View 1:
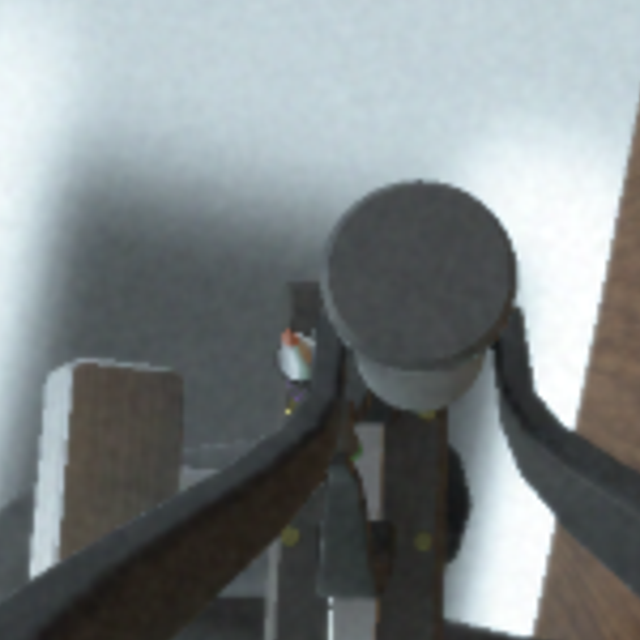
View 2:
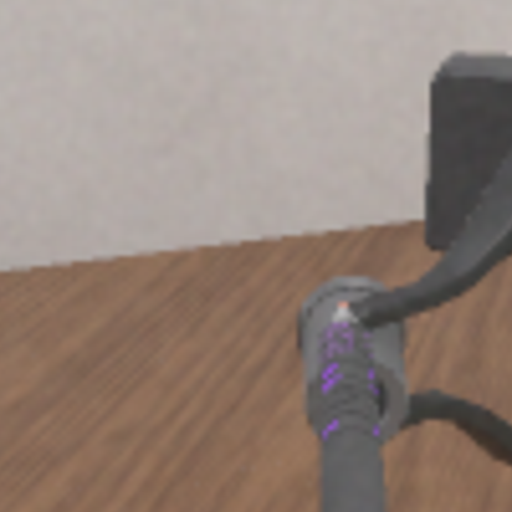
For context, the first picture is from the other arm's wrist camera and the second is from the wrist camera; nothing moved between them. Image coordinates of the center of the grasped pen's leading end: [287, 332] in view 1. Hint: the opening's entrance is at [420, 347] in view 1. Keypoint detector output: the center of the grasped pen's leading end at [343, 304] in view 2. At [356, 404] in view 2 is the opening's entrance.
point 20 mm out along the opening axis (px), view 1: [420, 378]
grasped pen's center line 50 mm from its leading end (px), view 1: [321, 401]
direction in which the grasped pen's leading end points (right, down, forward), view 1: [-0.01, -0.22, -0.97]
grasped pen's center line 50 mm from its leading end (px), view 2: [350, 452]
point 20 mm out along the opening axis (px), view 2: [360, 462]
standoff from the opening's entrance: 0.002 m
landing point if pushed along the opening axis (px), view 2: [342, 299]
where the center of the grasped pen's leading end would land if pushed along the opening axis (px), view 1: [285, 328]
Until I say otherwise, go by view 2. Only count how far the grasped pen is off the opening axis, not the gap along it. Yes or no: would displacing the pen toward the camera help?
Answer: No
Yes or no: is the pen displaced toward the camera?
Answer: Yes
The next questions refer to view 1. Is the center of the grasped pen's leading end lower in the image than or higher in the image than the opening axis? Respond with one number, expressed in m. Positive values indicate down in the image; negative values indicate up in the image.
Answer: -0.002
